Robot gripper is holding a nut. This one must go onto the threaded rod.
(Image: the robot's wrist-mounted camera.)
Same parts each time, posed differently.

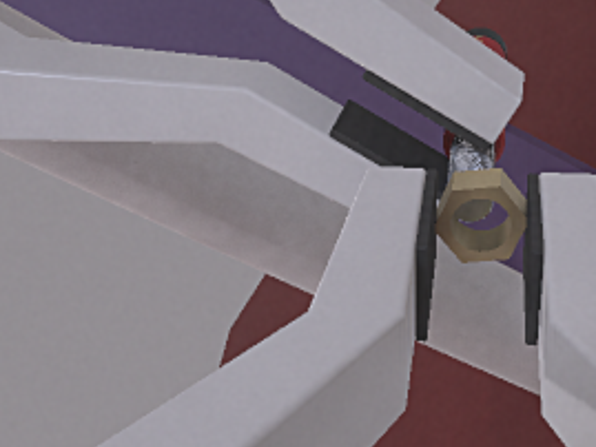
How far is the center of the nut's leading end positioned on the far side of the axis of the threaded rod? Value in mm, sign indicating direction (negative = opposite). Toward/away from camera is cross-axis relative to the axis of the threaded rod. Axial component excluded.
0

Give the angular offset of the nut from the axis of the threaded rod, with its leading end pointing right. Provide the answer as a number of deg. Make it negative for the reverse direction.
0
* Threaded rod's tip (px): (469, 201)
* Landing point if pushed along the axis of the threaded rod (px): (481, 202)
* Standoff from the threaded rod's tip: 1 mm

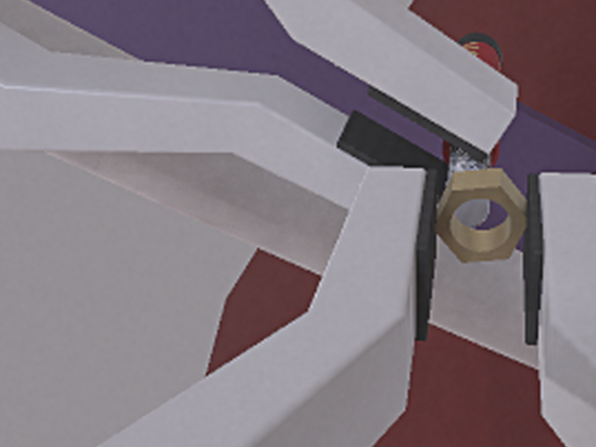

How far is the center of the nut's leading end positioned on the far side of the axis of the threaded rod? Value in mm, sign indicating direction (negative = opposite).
-5

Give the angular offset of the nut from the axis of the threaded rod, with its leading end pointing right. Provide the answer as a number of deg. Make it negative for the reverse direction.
0
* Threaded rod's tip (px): (467, 208)
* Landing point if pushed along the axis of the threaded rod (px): (482, 171)
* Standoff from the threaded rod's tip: 9 mm

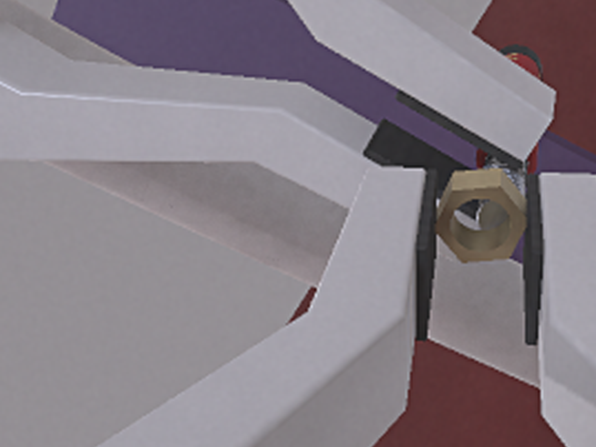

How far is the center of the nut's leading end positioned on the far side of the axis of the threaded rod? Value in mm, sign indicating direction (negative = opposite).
-2

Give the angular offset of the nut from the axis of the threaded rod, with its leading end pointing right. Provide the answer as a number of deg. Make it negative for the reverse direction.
-3
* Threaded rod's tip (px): (500, 219)
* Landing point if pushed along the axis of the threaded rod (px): (482, 200)
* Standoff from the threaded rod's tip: 1 mm

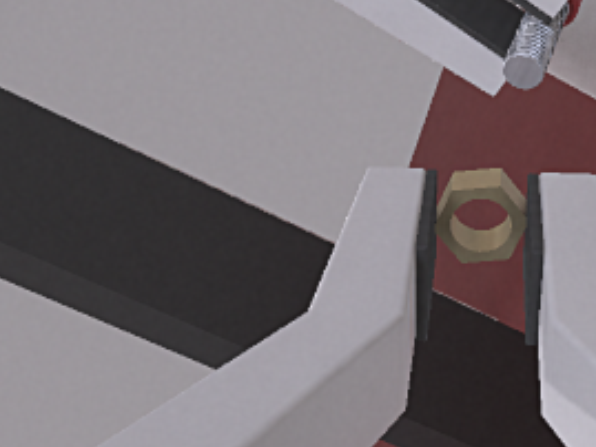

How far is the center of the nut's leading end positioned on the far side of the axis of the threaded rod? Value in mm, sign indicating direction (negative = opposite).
+1

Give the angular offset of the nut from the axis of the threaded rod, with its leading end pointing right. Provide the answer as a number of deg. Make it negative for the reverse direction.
-9
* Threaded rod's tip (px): (522, 72)
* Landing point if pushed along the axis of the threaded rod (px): (531, 79)
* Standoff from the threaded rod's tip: 27 mm

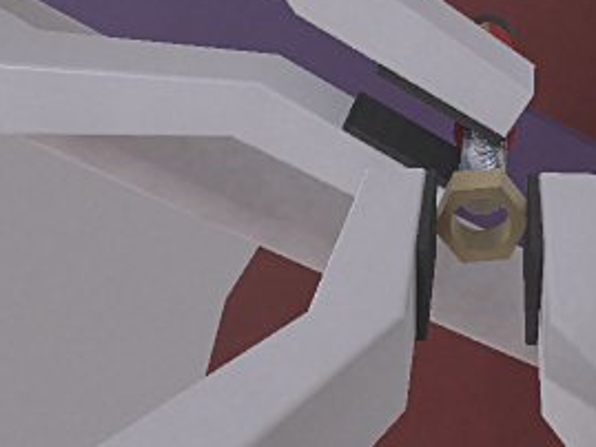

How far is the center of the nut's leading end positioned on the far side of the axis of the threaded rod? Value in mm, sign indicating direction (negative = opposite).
0

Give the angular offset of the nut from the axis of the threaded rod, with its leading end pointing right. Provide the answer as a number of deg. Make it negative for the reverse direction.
0
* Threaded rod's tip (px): (482, 194)
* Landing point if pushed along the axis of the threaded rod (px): (482, 194)
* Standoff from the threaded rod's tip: 3 mm

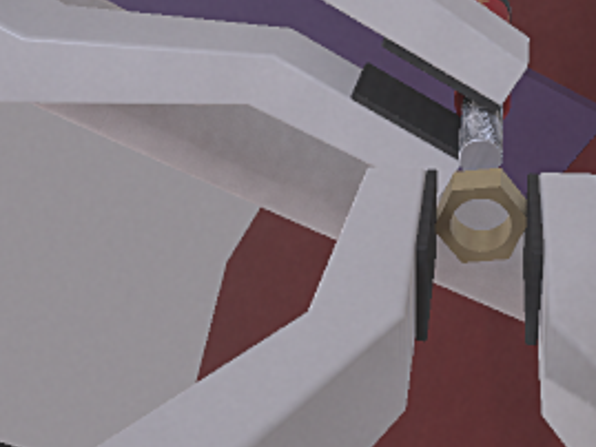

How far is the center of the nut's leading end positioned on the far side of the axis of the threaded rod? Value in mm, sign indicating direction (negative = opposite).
-1

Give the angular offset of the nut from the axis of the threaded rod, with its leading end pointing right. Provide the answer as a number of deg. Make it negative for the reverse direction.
0
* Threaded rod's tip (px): (480, 158)
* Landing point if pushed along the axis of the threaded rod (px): (483, 150)
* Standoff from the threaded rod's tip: 14 mm

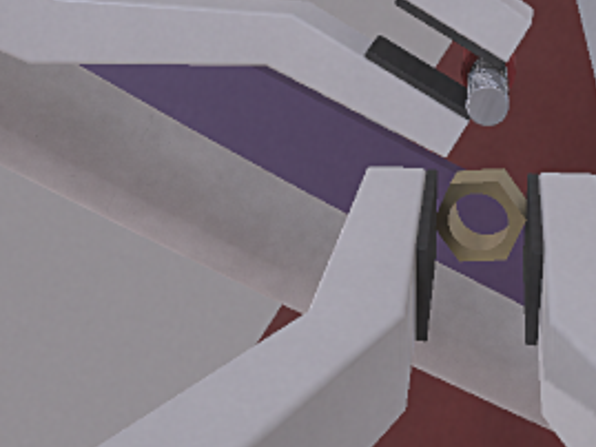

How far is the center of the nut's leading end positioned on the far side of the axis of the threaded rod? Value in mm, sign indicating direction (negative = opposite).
+6

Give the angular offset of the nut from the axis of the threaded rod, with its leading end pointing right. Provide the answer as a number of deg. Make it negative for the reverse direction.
+8
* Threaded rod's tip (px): (487, 106)
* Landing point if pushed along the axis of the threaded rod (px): (487, 144)
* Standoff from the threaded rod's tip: 24 mm

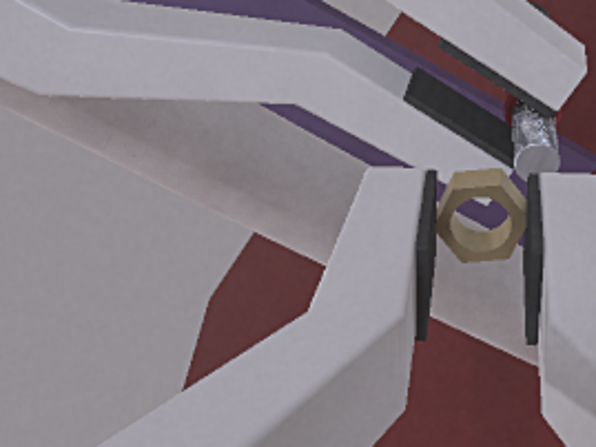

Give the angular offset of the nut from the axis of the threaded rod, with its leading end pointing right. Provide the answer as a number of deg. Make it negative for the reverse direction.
0
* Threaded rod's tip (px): (536, 164)
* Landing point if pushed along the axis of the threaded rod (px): (483, 165)
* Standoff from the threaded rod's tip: 11 mm
